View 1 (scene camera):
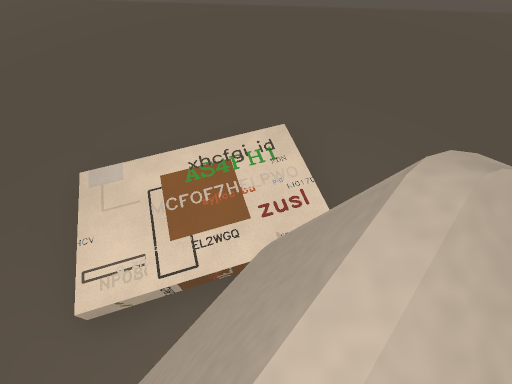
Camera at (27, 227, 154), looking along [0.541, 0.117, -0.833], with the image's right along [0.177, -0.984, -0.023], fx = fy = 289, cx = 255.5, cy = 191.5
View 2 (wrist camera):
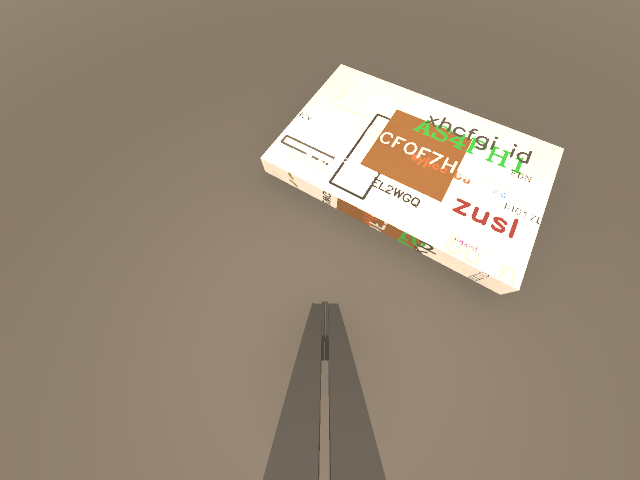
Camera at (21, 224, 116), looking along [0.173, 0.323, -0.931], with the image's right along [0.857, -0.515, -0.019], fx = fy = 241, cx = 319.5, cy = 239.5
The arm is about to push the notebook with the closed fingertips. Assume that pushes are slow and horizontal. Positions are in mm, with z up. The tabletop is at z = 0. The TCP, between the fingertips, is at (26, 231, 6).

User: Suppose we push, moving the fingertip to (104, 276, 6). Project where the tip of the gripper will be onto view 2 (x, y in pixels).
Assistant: (403, 165)

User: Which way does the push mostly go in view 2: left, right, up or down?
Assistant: up

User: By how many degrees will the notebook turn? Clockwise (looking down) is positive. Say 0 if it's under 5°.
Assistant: 0

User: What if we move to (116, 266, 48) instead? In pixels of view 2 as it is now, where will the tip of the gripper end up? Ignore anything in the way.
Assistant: (476, 101)

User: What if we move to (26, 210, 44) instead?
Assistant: (367, 373)

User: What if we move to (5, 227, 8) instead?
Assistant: (288, 349)

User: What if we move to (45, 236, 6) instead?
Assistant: (354, 281)
